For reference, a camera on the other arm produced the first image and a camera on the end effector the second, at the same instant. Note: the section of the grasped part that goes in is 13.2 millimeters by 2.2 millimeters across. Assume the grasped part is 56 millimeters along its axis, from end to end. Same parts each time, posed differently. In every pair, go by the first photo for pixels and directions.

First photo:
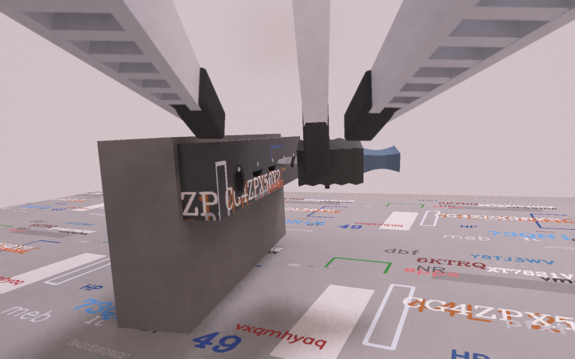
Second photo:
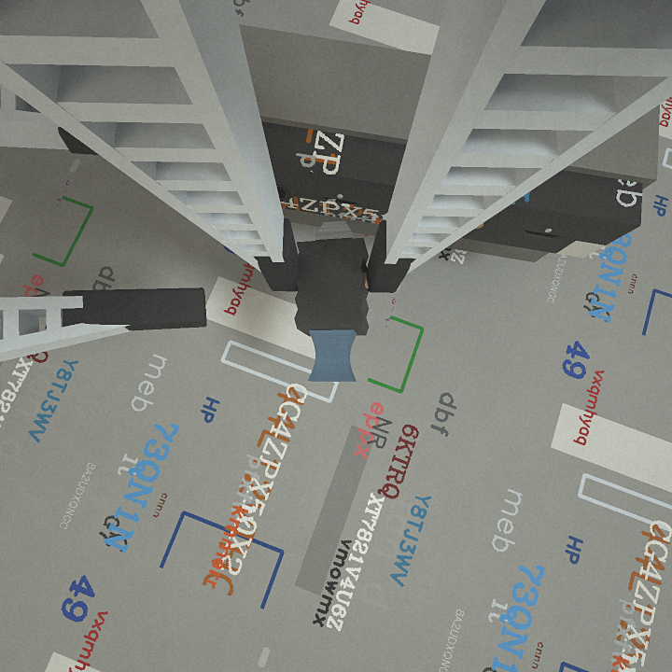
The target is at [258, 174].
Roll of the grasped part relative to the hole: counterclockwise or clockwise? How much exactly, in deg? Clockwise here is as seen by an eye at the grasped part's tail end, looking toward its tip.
counterclockwise, 11°
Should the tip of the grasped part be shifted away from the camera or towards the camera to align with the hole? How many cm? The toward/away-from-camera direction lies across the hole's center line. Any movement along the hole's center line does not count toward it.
away, 0.07 cm
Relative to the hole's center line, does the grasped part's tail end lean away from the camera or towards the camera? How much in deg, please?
away, 9°
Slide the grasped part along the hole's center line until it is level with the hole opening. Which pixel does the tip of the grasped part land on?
[257, 163]
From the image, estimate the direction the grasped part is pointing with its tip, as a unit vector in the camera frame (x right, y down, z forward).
[-0.99, 0.03, 0.10]

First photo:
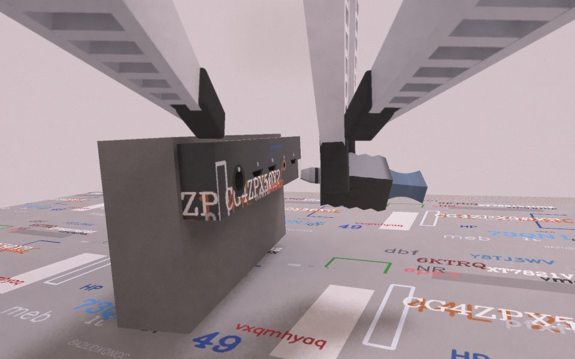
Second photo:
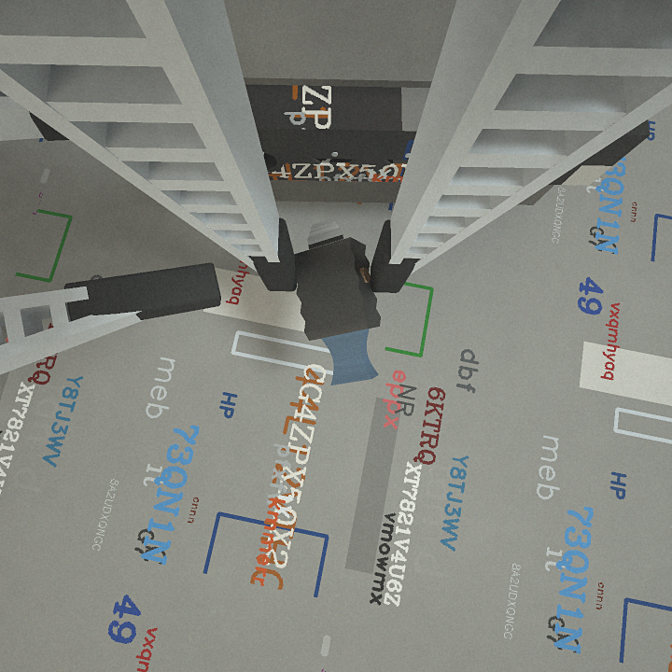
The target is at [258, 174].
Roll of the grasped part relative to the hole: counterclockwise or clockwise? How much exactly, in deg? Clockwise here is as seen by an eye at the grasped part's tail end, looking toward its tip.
counterclockwise, 23°
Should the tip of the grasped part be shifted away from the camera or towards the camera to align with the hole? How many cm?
away, 0.39 cm
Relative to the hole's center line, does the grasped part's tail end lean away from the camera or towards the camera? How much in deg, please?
away, 13°
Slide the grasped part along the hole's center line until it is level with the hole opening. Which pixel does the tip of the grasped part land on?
[255, 176]
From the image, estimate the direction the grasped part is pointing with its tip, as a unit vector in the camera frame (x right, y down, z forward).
[-1.00, -0.10, 0.02]

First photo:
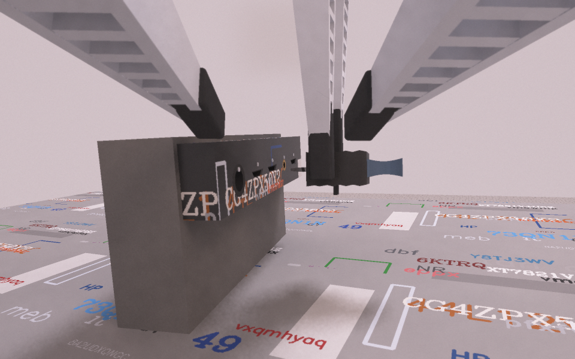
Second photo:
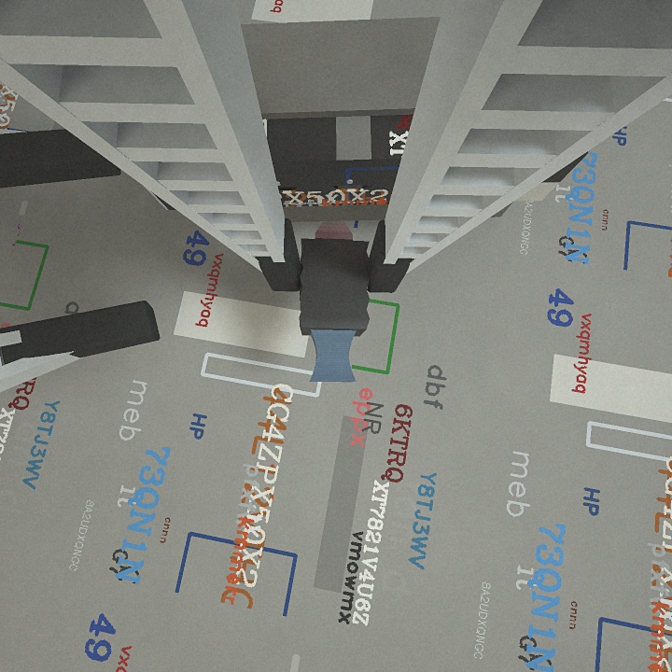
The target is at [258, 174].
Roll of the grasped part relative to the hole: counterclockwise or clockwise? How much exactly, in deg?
clockwise, 6°
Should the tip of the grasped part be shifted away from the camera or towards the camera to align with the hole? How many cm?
towards, 1.93 cm
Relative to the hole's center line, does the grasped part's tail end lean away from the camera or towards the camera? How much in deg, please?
towards, 1°
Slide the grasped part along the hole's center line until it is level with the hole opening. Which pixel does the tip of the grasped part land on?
[269, 170]
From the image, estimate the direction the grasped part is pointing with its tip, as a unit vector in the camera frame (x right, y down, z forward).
[-0.96, 0.01, 0.27]

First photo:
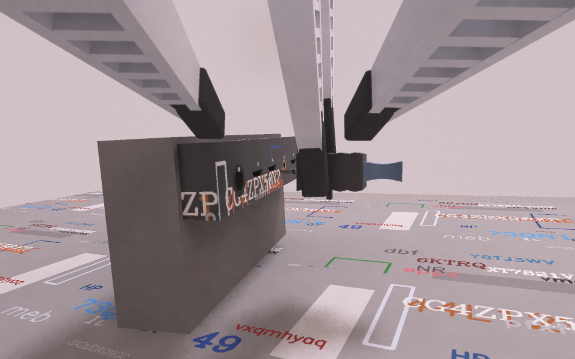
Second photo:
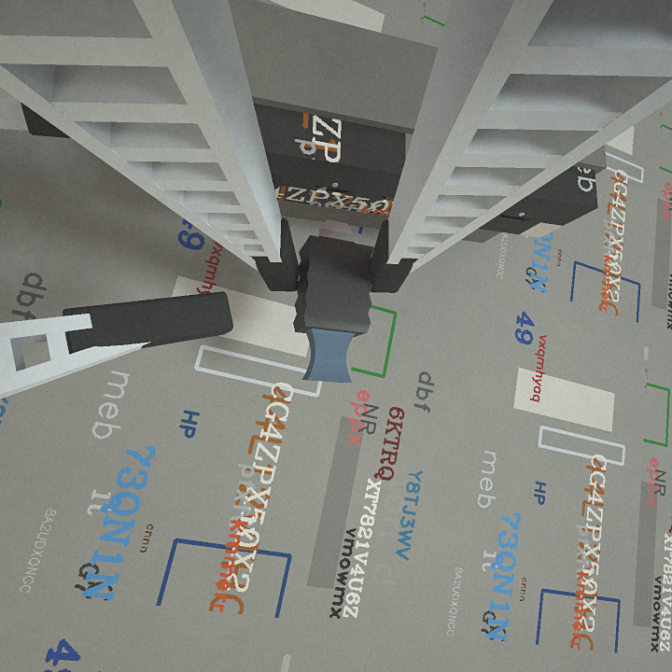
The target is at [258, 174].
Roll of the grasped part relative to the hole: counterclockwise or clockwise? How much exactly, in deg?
clockwise, 4°
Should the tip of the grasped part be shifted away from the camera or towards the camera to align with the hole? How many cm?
towards, 0.21 cm
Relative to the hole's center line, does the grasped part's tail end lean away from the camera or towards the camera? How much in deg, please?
towards, 2°
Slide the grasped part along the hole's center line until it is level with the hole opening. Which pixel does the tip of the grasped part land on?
[259, 171]
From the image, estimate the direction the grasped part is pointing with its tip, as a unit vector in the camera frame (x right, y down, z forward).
[-0.96, -0.01, 0.28]
